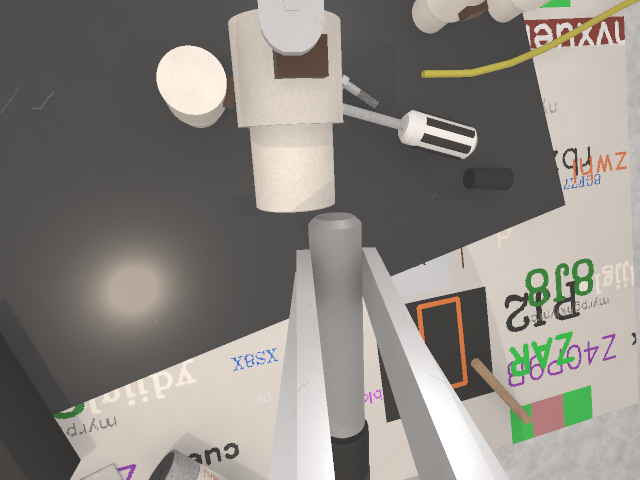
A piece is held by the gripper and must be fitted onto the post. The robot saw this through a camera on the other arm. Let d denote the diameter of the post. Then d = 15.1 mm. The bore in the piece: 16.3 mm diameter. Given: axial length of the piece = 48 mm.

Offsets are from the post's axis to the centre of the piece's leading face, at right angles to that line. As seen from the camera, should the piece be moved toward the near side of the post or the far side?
near
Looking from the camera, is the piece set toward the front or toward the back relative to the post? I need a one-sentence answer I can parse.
It is set toward the back.
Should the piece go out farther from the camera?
No
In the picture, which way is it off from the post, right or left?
left
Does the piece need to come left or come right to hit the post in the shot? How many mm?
Right, 10.9 mm
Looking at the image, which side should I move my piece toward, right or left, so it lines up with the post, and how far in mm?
Right, 10.9 mm
